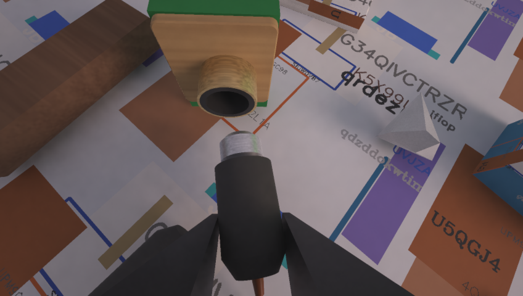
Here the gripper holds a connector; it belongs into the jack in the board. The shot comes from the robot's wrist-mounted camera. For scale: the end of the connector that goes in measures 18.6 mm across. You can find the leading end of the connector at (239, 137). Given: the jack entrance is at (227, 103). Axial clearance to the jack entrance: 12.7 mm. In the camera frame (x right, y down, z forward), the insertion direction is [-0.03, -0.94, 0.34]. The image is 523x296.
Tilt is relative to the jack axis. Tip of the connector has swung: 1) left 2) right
1
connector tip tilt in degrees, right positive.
-6.9
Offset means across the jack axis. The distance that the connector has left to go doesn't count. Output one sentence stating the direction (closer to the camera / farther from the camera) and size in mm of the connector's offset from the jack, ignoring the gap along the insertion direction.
The connector is 8 mm farther from the camera.
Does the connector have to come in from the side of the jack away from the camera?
Yes
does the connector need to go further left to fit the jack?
yes
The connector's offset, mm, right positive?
6 mm
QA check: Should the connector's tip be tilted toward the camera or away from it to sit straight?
The tip should be tilted 3.7° toward the camera.
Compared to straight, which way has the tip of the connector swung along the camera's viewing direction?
Away from the camera
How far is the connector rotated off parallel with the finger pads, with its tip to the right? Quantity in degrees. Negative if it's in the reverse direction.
-7.4
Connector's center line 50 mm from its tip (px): (255, 258)
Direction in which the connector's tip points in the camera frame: [-0.15, -0.91, 0.38]
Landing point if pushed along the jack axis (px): (239, 113)
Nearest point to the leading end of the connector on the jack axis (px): (226, 130)
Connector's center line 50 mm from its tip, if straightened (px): (238, 259)
